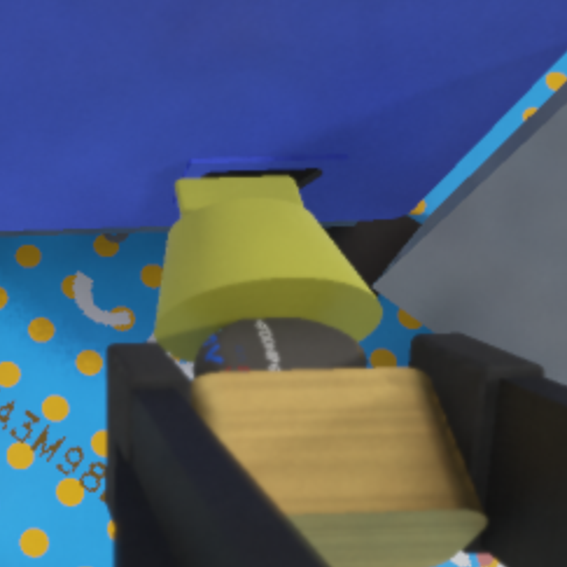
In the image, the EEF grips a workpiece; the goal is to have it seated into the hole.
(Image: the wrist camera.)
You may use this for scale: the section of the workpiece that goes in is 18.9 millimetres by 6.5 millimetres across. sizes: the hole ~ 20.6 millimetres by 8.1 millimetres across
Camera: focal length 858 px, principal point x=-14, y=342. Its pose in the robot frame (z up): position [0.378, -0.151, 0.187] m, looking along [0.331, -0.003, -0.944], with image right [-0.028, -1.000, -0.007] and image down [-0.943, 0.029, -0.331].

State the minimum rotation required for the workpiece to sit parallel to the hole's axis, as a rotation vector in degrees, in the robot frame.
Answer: [0, -18, 0]
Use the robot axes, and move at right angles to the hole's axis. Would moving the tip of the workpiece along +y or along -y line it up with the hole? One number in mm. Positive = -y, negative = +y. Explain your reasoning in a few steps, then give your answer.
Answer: Move right ≈ 4.6 mm, along [0.00, -0.94, 0.33]
Move to the far side ≈ 21.8 mm, along [0.00, -0.33, -0.94]
y: 4.6 × -0.94 + 21.8 × -0.33 = -11.5 mm
Final answer: 11.5
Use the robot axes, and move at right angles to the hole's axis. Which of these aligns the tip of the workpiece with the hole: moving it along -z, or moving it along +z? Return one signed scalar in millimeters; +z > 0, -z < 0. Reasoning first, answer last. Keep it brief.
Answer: Move right ≈ 4.6 mm, along [0.00, -0.94, 0.33]
Move to the far side ≈ 21.8 mm, along [0.00, -0.33, -0.94]
z: 4.6 × 0.33 + 21.8 × -0.94 = -19.0 mm
Final answer: -19.0
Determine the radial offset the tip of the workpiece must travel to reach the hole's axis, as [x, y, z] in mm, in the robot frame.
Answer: [0.0, -11.5, -19.0]
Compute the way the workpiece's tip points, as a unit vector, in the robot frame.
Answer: [0.95, 0.00, -0.30]
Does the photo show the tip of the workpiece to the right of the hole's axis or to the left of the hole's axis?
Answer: Left
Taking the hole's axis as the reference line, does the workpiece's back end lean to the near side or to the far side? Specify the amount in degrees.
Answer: 17 degrees to the near side
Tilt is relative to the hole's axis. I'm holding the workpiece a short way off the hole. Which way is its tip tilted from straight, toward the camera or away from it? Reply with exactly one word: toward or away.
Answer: away
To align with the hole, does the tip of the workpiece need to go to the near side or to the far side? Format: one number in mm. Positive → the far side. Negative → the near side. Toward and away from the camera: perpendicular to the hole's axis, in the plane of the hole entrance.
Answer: 21.8
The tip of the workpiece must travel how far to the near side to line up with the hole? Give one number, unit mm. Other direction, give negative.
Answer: -21.8
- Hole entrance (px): x=256, y=183
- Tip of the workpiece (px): x=229, y=191
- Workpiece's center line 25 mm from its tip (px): x=263, y=313
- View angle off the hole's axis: 62 degrees
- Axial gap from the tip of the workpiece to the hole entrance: 12.0 mm
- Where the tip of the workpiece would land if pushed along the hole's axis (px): x=220, y=127
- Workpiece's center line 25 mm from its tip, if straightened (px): x=250, y=338
